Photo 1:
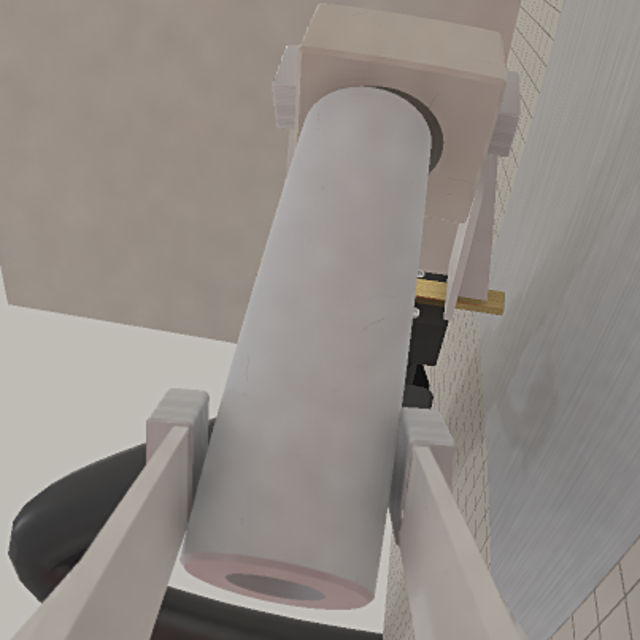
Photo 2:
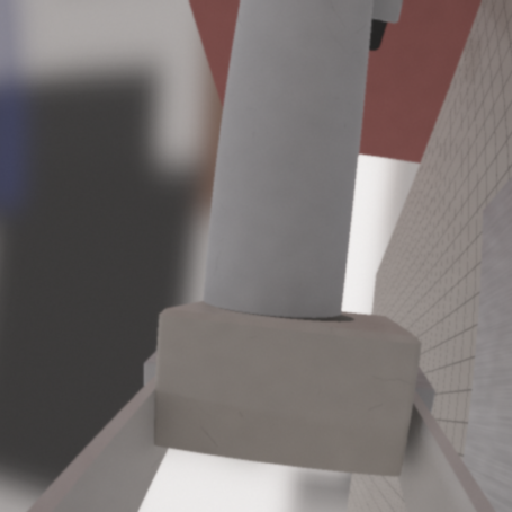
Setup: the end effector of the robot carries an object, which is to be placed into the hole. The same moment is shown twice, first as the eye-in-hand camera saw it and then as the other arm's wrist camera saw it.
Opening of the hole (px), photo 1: [378, 140]
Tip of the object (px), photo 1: [366, 139]
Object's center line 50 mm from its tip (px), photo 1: [340, 267]
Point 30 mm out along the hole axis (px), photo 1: [366, 206]
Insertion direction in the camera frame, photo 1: [0.16, -0.82, 0.55]
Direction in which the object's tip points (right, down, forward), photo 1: [0.17, -0.85, 0.50]
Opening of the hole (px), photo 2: [284, 311]
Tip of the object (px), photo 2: [272, 305]
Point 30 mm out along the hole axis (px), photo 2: [296, 199]
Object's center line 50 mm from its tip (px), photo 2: [291, 121]
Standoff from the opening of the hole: 1.3 mm
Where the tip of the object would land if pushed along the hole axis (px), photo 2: [272, 309]
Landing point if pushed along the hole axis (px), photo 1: [367, 136]
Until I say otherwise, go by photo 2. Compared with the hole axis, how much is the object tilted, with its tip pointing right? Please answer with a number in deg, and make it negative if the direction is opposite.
0
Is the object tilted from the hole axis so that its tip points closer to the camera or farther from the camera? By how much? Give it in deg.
Farther, 3°
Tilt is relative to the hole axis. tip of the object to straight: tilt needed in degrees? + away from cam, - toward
-3°
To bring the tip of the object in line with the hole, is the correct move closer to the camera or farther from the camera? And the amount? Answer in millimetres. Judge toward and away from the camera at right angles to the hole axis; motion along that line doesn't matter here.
Closer, 1.1 mm
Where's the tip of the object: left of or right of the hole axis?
Left
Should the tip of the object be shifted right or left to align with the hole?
Right
